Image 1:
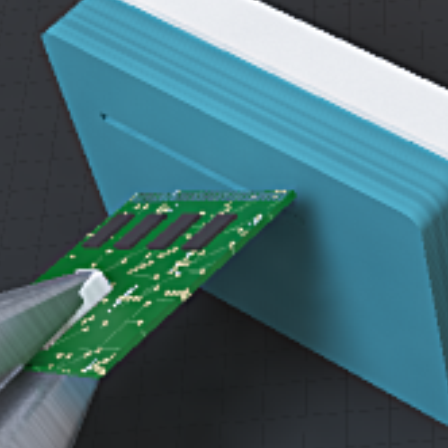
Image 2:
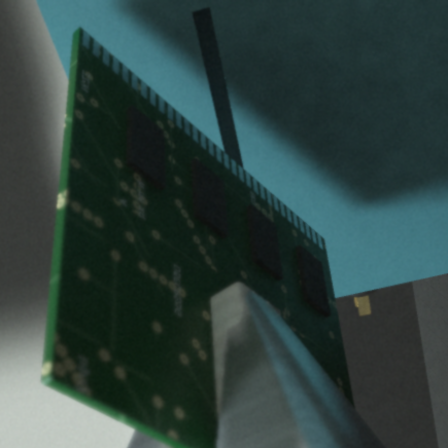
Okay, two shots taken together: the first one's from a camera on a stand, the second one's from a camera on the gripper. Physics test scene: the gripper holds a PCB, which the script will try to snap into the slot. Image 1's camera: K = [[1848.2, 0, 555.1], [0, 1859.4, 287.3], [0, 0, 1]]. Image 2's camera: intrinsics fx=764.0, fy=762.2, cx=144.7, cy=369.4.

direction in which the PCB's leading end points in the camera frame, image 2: [0.00, -0.83, 0.56]
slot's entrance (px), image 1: (200, 168)
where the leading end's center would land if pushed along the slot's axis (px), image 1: (230, 177)
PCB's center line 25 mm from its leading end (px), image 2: (224, 257)
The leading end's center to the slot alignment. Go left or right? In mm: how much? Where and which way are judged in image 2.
right, 3 mm
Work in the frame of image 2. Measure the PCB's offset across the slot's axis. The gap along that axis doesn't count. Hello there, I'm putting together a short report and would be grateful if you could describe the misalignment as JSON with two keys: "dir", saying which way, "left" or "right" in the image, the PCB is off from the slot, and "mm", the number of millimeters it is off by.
{"dir": "left", "mm": 3}
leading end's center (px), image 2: (215, 149)
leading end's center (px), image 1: (213, 193)
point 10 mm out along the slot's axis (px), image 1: (172, 195)
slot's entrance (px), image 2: (235, 167)
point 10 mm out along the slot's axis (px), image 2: (243, 204)
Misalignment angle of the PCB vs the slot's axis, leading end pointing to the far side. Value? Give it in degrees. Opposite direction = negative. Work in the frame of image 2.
0
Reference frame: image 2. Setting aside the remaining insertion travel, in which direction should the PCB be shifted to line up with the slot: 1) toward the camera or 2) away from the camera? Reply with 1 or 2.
2
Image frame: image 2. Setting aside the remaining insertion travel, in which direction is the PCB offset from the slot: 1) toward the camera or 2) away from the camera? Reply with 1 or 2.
1
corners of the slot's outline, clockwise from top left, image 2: (191, 12), (209, 6), (266, 276), (253, 278)
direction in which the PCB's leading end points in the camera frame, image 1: [0.57, -0.62, 0.54]
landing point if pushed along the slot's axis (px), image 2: (211, 128)
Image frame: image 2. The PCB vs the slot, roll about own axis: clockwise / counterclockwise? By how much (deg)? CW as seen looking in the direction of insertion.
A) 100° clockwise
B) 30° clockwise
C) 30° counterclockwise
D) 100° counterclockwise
C
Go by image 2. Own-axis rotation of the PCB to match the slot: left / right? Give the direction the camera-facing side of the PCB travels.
right
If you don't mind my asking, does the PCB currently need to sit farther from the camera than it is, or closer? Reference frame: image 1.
farther
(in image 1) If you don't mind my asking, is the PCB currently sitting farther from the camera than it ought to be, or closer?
closer
